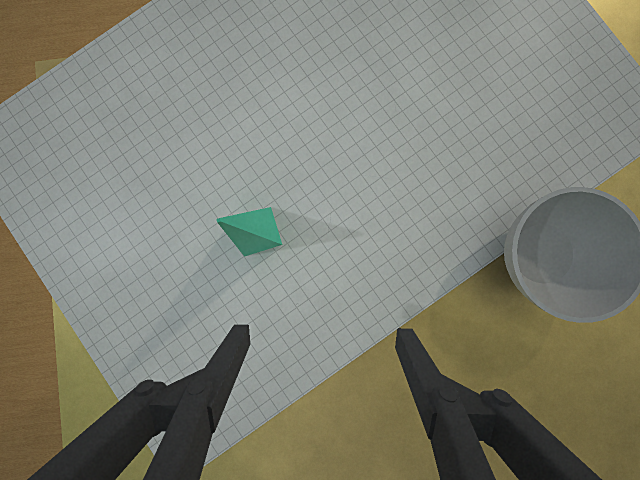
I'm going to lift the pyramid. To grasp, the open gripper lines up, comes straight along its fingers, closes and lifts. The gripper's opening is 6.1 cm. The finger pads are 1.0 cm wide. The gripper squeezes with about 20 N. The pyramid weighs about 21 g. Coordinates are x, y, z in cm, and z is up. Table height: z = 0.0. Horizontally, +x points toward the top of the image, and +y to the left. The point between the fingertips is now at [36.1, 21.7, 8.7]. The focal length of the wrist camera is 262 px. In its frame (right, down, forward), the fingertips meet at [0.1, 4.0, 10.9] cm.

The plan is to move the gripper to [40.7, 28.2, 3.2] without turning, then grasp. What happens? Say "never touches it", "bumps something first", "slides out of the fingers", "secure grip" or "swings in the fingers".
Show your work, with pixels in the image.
Open fingertips: [173, 234] and [268, 236]
Their height above the table: 3.2 cm
Way in: clear.
The fingers overlap it by 1.7 cm from their tips.
Width at the pads: 1.8 cm
Once gripped, the pads press on it about 15° from head-on.
Weight: about 21 g
Center of mass: [250, 229]
The pads can hold that.
Answer: secure grip

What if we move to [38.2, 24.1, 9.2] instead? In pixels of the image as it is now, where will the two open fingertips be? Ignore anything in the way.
[188, 286] and [340, 289]

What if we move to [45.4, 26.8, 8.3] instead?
[141, 122] and [277, 123]

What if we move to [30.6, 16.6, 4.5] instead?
[360, 410] and [468, 413]
